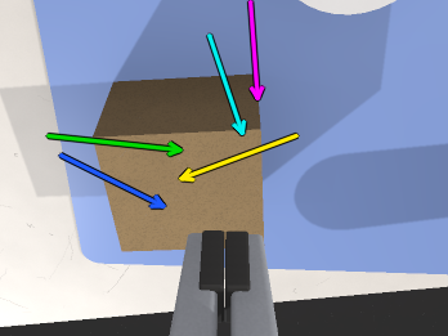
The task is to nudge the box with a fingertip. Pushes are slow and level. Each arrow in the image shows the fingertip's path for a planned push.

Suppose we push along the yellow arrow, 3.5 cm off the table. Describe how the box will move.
It slides along with almost no turn.
